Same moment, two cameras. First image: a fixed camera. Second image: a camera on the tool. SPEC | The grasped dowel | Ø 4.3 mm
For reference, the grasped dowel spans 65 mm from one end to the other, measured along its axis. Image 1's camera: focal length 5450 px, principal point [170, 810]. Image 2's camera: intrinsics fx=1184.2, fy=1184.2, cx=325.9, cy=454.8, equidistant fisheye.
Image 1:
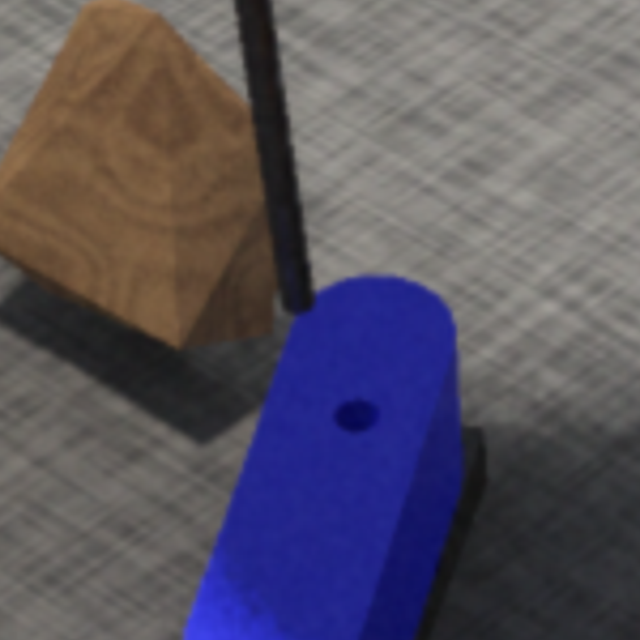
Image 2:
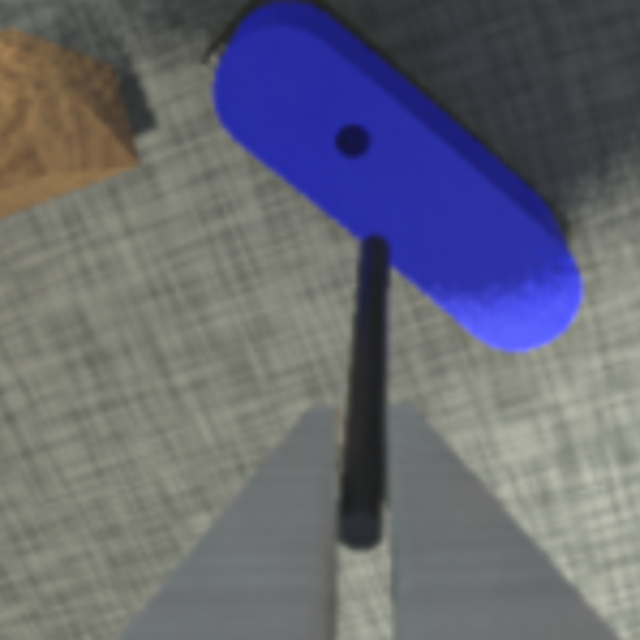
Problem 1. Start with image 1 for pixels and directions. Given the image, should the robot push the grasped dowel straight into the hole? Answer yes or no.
No. Tilt the grasped dowel's tail end 3° right, pivoting on its tip. Move the grasped dowel 6.1 mm right and 5.6 mm to the far side. Then push it straight in.

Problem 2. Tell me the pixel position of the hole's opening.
[356, 414]

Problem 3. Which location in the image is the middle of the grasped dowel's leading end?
[298, 301]

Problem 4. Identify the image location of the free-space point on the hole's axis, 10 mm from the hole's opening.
[353, 360]

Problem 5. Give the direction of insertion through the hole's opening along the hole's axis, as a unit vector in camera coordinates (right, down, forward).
[0.07, 0.61, 0.79]

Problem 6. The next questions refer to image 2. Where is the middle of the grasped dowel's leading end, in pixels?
[374, 248]

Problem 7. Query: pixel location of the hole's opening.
[353, 141]

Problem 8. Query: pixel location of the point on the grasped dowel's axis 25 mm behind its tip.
[370, 330]

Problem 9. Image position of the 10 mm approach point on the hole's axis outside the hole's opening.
[353, 159]

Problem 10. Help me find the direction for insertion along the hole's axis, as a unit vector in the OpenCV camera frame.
[0.02, -0.50, 0.87]

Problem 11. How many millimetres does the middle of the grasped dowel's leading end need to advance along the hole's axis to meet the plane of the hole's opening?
27.2 mm

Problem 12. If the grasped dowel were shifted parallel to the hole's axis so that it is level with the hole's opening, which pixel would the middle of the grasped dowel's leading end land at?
[370, 189]

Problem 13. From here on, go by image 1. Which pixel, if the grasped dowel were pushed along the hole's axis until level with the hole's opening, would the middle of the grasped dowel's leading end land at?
[309, 452]
